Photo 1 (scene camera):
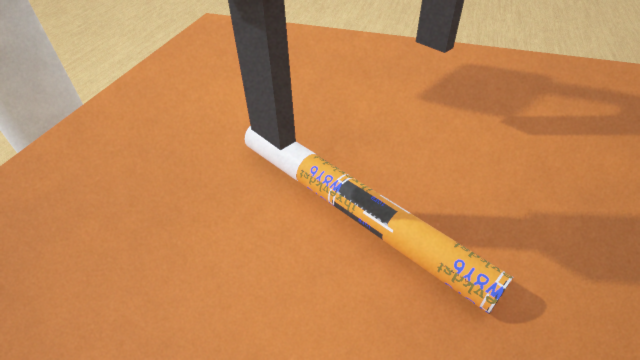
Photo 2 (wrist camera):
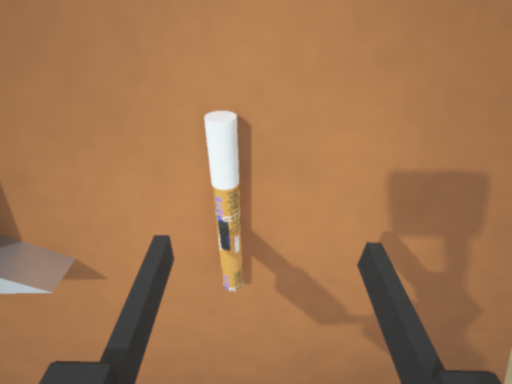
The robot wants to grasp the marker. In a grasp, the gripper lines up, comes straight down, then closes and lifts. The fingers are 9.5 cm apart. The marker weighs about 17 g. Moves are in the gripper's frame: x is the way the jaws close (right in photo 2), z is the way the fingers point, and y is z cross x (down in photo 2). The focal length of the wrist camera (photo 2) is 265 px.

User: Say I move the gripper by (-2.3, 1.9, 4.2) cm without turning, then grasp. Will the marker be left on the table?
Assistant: No

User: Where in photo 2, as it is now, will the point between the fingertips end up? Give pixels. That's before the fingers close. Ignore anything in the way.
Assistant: (229, 219)

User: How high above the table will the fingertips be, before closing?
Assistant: 0.7 cm
